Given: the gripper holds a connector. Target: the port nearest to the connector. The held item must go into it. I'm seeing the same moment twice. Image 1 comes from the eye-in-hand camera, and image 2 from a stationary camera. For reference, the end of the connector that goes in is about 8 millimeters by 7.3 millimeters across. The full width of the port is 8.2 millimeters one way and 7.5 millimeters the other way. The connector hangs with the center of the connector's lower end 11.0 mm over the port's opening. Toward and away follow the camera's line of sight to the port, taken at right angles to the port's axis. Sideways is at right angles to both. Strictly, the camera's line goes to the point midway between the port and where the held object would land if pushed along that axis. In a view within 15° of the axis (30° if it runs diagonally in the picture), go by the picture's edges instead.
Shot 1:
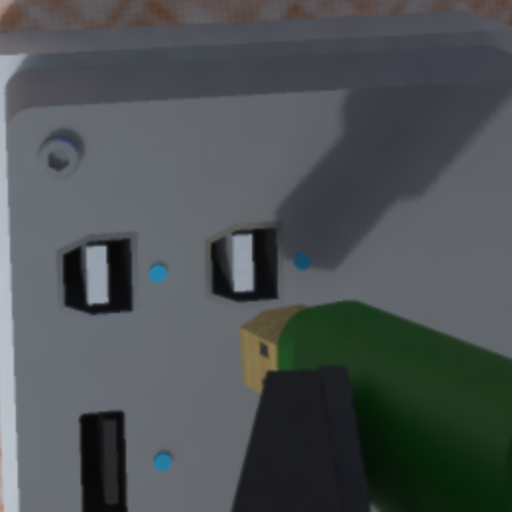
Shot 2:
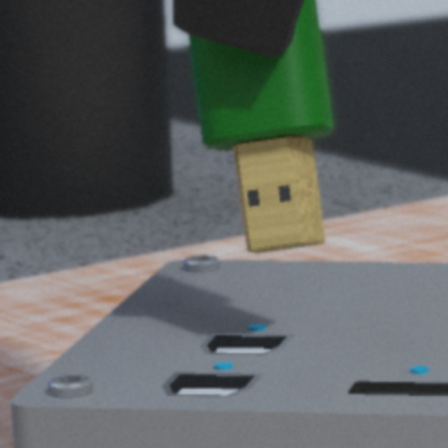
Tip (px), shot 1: (272, 348)
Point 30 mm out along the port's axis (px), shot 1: (316, 386)
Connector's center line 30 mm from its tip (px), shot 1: (443, 436)
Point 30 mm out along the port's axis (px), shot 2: (232, 78)
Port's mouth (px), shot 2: (244, 344)
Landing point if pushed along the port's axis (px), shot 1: (249, 307)
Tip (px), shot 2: (283, 248)
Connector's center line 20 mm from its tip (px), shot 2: (259, 69)
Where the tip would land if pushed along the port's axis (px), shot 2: (287, 344)
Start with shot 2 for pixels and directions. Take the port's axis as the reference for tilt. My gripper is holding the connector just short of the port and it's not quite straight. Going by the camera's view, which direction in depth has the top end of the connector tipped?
Away from the camera
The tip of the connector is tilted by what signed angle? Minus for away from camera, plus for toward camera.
+16°
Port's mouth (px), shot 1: (244, 265)
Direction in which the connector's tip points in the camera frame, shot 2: [0.13, 0.99, 0.00]
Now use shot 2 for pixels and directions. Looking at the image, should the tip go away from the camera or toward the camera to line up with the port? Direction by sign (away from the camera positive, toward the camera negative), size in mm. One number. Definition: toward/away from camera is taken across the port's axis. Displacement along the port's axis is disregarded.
0.6
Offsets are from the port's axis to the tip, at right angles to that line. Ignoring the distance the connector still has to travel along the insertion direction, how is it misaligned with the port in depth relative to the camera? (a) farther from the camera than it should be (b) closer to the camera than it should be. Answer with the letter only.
b
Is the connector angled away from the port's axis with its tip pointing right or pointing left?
Right
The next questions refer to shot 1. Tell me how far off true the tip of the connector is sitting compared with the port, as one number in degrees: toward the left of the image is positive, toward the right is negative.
16°
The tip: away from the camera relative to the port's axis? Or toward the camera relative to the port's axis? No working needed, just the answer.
Away
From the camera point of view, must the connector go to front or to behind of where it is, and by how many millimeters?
To front, 4.5 mm
